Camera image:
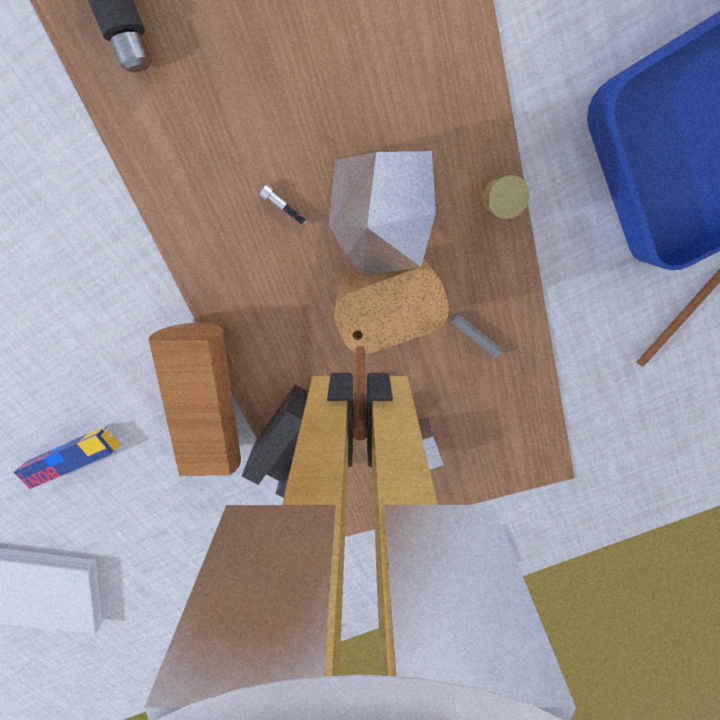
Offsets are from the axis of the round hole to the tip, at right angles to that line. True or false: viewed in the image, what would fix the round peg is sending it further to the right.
False

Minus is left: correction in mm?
-1.3 mm

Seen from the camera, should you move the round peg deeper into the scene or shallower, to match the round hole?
Shallower

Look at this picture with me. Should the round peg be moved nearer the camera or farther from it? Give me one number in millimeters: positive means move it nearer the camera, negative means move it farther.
+1.8 mm

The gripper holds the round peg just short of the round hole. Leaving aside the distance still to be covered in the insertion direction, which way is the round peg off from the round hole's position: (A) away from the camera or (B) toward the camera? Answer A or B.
A
